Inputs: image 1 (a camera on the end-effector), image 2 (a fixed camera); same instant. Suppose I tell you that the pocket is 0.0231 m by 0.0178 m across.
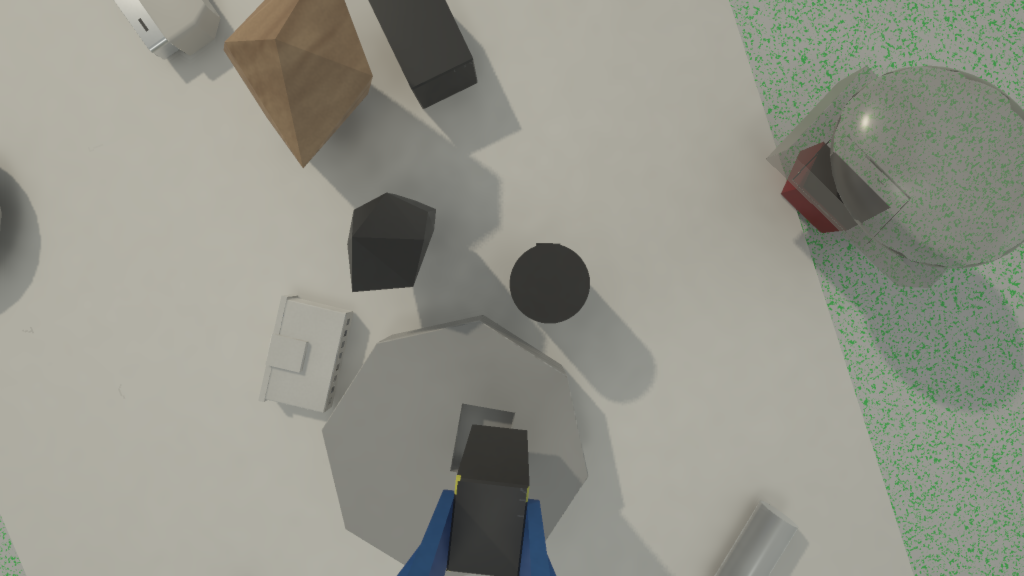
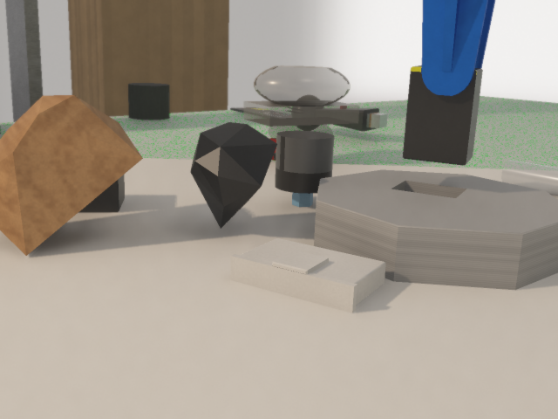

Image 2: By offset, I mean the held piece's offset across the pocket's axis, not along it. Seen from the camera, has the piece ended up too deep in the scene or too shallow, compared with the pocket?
Too deep

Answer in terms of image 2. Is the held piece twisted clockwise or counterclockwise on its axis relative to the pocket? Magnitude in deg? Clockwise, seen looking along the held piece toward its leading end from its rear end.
4° counterclockwise

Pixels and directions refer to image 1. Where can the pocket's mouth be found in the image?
[482, 442]

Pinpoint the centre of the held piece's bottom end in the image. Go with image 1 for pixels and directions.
[496, 461]

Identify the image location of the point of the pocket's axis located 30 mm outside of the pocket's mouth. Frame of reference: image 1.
[473, 491]

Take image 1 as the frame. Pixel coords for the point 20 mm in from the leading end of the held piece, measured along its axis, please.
[491, 499]

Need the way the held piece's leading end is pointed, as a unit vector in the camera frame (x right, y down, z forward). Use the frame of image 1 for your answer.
[0.00, -0.05, 1.00]

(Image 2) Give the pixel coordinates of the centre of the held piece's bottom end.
[437, 158]

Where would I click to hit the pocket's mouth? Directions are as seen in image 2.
[429, 188]

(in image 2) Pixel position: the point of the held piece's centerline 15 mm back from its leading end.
[442, 117]

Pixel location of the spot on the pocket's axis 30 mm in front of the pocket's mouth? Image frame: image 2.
[437, 104]

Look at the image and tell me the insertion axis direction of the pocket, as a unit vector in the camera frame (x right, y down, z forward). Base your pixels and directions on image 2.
[-0.04, 0.97, 0.24]

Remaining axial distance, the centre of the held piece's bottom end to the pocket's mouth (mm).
10 mm

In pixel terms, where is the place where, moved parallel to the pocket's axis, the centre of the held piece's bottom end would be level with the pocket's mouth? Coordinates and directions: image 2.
[435, 186]

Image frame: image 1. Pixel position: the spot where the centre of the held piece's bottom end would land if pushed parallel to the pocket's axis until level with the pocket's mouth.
[497, 446]

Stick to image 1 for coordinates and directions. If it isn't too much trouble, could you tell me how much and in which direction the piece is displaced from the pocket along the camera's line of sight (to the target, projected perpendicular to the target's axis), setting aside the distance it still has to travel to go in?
1 mm away from the camera

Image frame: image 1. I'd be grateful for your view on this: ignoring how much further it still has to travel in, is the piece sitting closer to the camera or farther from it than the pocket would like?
farther
